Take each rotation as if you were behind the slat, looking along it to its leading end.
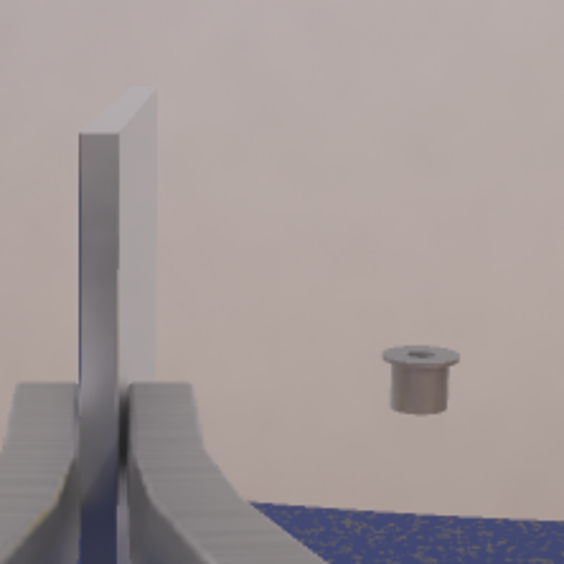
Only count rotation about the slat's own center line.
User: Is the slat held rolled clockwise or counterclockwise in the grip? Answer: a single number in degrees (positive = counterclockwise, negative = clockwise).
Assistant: -0.1
